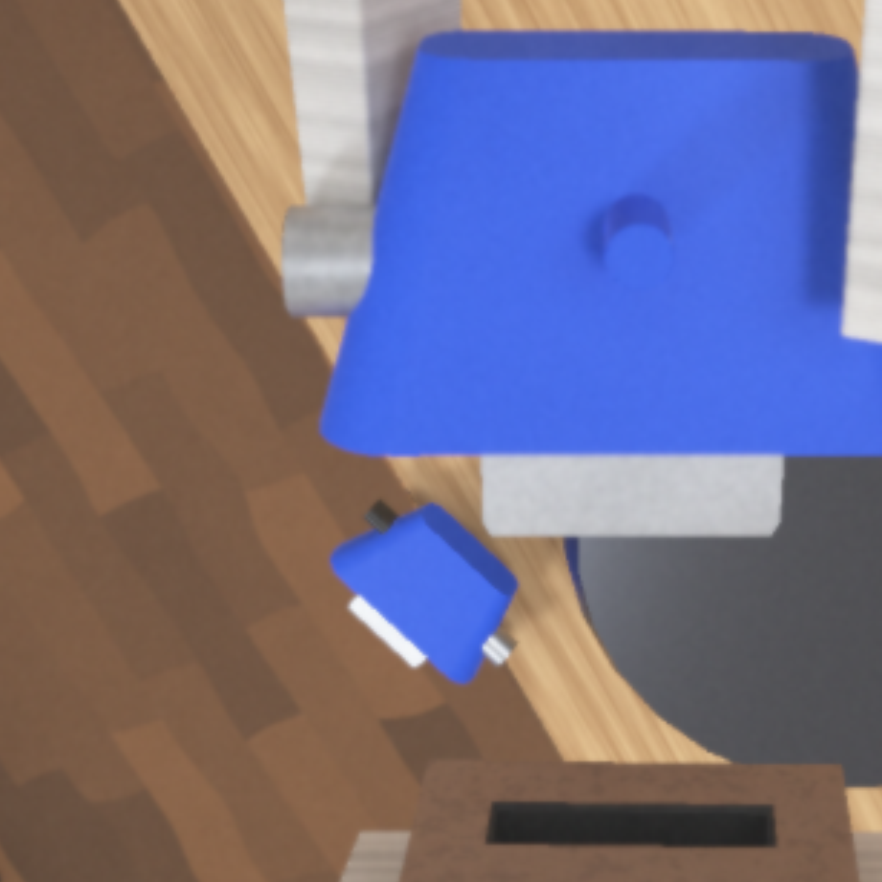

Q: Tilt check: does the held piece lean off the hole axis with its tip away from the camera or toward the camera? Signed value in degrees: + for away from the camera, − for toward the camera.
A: 2.5
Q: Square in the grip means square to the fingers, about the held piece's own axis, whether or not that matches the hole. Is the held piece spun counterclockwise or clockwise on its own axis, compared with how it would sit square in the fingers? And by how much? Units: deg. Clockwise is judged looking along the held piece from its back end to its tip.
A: Counterclockwise, 26.2 deg
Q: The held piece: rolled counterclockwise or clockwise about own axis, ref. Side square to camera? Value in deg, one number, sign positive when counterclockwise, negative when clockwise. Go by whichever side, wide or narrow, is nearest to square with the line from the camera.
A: 1.8
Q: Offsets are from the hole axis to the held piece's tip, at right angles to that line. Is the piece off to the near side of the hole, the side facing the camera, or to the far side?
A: far
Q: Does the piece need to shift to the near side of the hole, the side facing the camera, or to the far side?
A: near
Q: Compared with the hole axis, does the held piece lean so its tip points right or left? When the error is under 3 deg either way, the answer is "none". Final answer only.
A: none
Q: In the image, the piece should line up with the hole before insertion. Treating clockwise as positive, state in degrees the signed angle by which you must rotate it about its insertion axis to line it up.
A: +2.9°
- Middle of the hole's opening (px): [631, 824]
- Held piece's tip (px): [630, 521]
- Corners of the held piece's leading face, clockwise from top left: [494, 508], [765, 508], [771, 535], [491, 536]
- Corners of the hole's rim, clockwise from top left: [497, 805], [767, 808], [770, 844], [491, 840]
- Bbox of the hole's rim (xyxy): [491, 805, 770, 844]
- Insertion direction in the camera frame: [0.00, 0.91, 0.41]
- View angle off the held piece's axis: 62.4 deg
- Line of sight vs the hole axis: 55.0 deg
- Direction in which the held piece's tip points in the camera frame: [-0.01, 0.89, 0.45]
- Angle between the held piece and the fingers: 0.0 deg
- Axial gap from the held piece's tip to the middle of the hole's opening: 26.7 mm
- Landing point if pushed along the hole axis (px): [632, 816]
